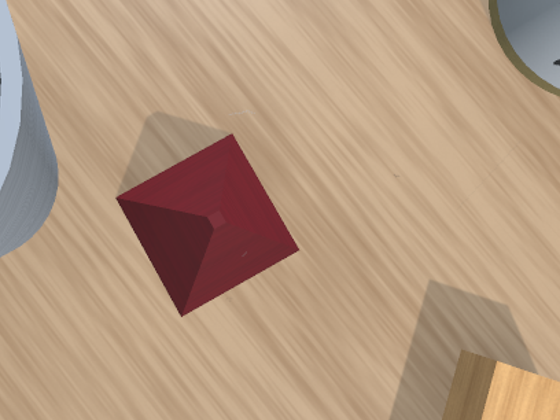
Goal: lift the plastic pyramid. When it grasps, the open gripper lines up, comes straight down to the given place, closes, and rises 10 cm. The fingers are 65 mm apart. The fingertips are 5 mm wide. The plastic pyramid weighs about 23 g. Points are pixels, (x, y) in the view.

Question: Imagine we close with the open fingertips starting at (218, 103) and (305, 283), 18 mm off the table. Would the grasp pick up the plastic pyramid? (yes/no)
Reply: no
